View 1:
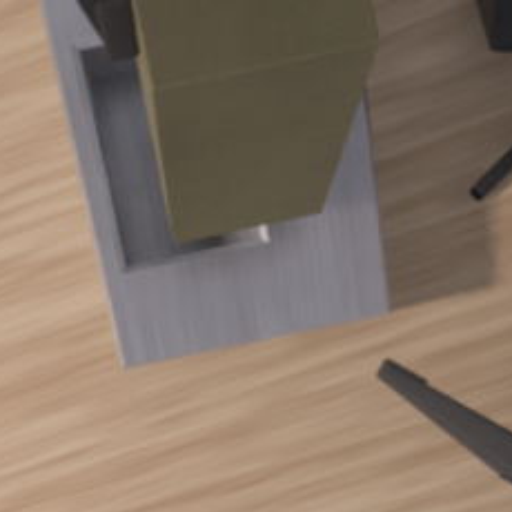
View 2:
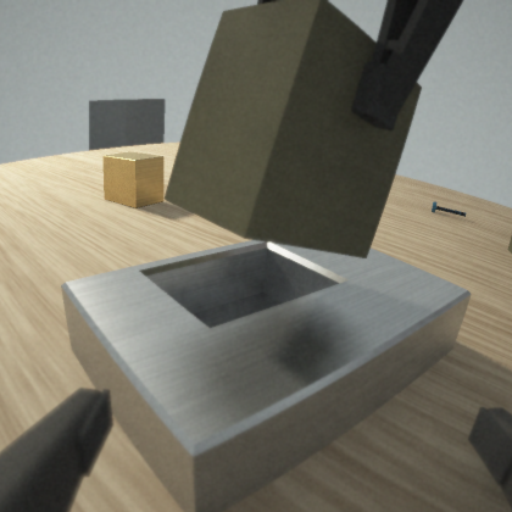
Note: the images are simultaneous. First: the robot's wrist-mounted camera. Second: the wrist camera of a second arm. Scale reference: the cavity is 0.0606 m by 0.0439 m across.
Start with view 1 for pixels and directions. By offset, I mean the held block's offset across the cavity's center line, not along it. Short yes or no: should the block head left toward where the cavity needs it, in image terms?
Yes
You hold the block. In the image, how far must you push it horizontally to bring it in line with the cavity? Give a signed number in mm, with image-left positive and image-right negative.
+14.8 mm
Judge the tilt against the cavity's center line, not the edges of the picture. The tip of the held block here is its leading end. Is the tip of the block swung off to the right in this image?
Yes.
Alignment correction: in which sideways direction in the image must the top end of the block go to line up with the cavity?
Right
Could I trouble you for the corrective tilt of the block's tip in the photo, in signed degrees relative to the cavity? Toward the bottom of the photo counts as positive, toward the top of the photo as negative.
-16°
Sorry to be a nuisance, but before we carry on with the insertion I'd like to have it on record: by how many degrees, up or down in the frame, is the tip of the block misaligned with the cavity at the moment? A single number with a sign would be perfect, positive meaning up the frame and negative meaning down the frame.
-16°
